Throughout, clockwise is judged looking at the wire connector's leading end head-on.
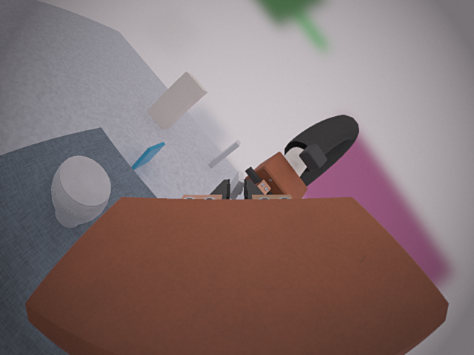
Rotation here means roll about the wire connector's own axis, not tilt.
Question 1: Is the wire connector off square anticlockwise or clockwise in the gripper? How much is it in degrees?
anticlockwise, 30 degrees
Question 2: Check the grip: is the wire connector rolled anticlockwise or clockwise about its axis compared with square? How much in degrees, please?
anticlockwise, 30 degrees
